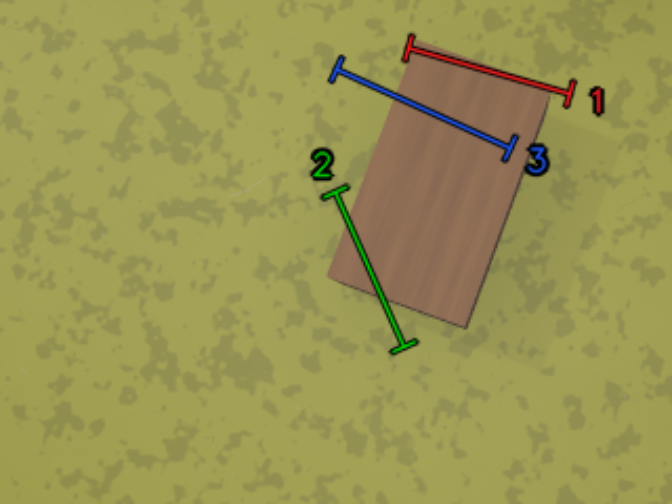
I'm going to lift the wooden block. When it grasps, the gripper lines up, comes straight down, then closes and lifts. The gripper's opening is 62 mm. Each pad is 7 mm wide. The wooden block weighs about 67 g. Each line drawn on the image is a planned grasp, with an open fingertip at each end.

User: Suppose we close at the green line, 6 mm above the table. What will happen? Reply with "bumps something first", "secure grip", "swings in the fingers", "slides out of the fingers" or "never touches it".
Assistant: slides out of the fingers
